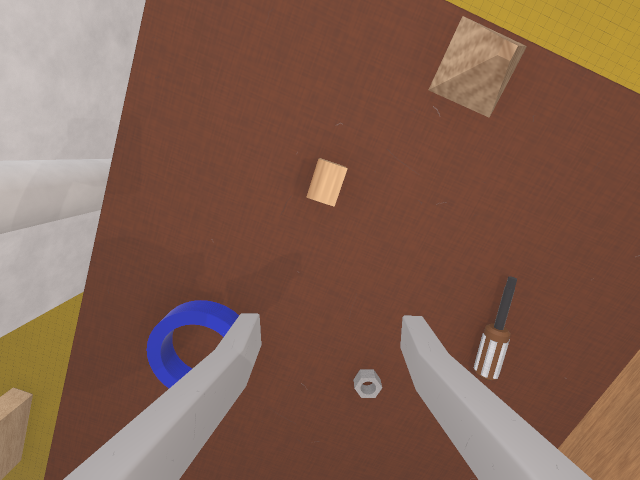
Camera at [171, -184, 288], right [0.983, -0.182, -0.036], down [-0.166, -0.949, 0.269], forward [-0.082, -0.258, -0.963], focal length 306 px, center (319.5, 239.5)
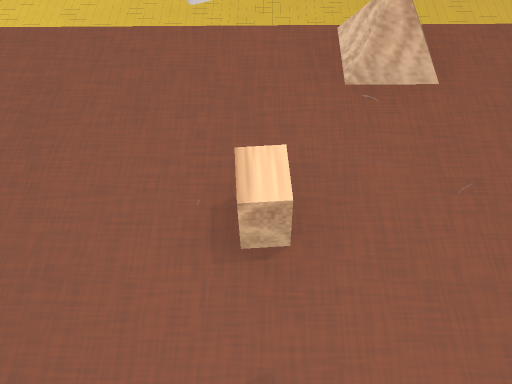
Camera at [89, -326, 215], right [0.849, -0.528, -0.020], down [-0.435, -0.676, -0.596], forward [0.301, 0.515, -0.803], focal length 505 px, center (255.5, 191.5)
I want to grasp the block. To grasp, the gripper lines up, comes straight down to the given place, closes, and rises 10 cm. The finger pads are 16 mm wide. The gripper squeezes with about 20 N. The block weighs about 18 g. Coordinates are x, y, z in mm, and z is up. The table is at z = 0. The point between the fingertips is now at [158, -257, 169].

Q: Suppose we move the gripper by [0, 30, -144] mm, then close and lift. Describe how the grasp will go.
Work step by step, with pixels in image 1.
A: Open fingertips: [289, 209] and [361, 209]
Their height above the table: 25 mm
Way in: clear.
The fingers overlap it by 14 mm from their tips.
They only catch its edge, so the first finger pushes it aside.
Answer: A finger catches its edge, and pushes it aside.

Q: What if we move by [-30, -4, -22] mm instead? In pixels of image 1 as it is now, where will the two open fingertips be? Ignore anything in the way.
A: [215, 321] and [334, 323]

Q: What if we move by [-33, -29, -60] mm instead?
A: [242, 325] and [335, 327]
